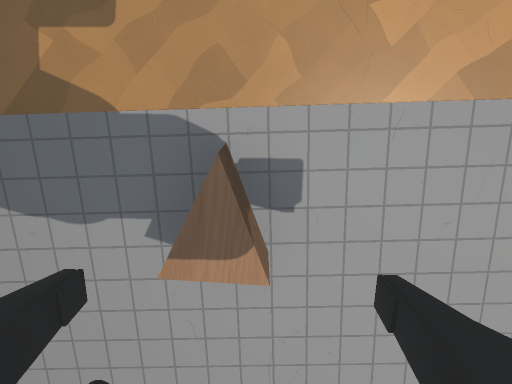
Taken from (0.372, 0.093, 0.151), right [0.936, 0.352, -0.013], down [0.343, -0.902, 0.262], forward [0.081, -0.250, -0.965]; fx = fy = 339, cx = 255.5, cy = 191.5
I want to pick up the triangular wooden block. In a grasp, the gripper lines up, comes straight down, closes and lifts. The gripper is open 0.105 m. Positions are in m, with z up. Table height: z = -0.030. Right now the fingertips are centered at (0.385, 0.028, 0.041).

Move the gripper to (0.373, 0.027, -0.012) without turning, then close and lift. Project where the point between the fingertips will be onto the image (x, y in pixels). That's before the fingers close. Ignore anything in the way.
(217, 226)

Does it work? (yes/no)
yes

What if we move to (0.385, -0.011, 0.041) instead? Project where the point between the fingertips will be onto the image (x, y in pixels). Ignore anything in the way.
(197, 369)

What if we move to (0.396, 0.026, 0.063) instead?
(257, 341)

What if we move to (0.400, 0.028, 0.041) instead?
(268, 300)

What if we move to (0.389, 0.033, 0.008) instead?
(250, 241)

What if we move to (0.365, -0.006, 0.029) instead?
(161, 323)
